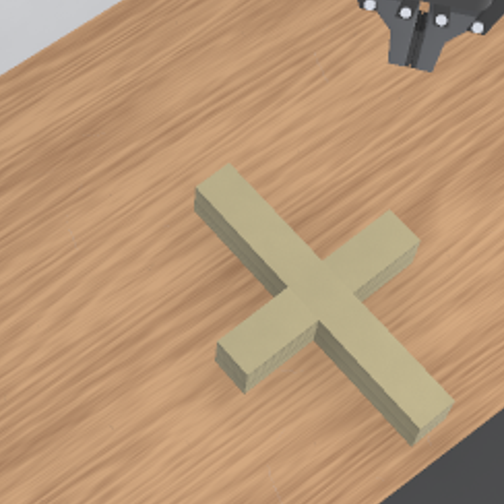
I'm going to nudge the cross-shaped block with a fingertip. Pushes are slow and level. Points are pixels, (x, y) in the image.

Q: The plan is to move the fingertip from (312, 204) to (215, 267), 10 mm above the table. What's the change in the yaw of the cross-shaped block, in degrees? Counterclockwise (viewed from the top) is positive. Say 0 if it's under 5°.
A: 33
